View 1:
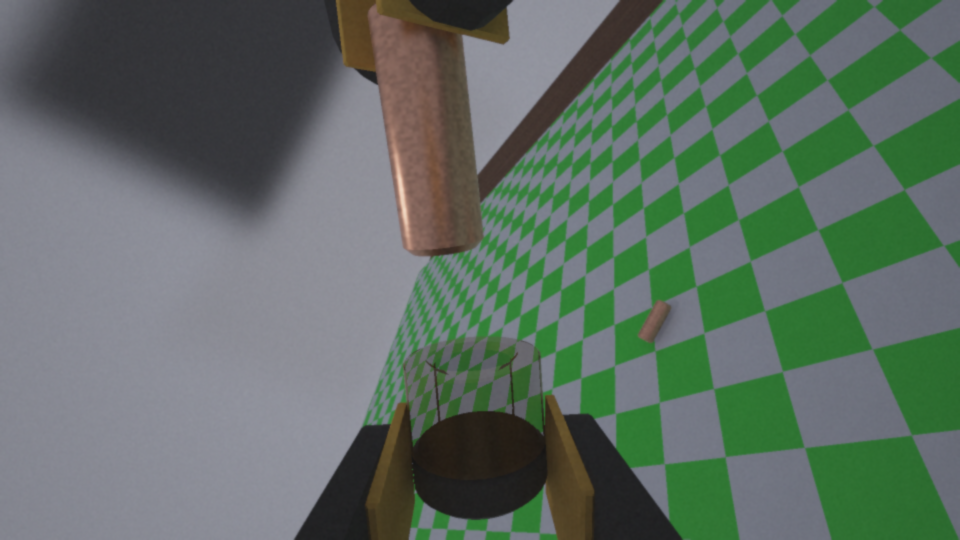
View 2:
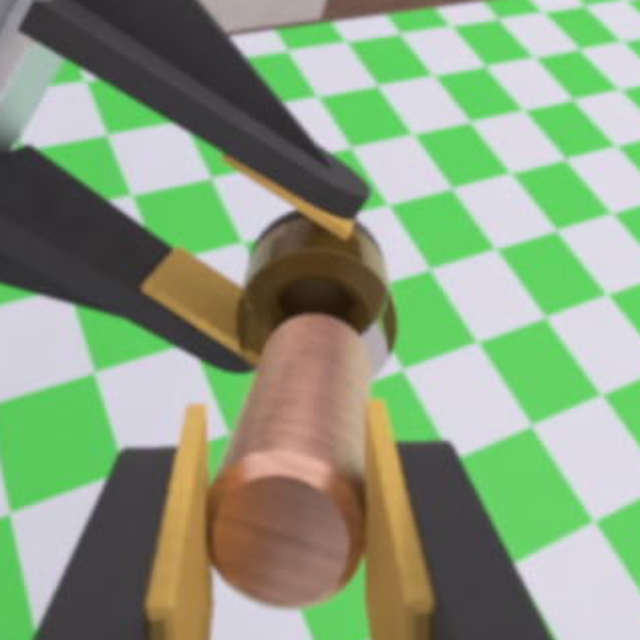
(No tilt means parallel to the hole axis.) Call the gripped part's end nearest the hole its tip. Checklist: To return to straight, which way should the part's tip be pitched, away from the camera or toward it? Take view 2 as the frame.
The tip should be pitched 5° toward the camera.
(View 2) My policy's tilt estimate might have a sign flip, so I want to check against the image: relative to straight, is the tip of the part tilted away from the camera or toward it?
The tip is tilted away from the camera.
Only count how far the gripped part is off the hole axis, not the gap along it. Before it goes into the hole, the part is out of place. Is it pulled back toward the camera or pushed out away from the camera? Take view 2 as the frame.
Pulled back
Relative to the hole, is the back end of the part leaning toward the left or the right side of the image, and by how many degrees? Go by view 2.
Toward the left side, 4 degrees
